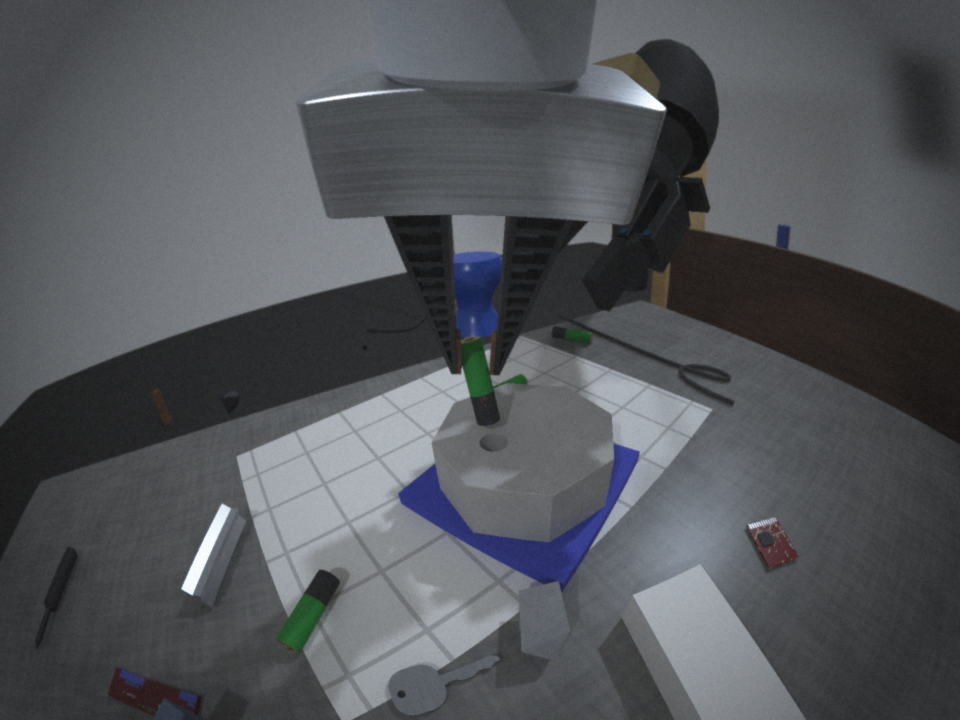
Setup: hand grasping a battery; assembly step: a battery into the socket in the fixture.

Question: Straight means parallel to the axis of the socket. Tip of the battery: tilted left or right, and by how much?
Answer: Right by 8.7°
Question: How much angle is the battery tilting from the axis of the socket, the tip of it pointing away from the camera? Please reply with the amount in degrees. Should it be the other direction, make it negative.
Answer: -13.0
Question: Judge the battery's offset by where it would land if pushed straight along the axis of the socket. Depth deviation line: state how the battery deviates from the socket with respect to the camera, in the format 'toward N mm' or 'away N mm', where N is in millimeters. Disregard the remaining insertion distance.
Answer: away 11 mm
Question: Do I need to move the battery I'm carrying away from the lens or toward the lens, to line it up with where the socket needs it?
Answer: I need to move it toward the lens.
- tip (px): (488, 421)
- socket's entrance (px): (493, 442)
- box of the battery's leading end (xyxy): [477, 415, 500, 426]
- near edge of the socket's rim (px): (494, 451)
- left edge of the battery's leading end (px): (477, 423)
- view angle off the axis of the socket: 51.1°
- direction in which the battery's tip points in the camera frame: [0.23, 0.95, 0.22]
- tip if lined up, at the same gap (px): (492, 432)
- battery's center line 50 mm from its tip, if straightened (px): (482, 343)
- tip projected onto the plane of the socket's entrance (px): (489, 430)
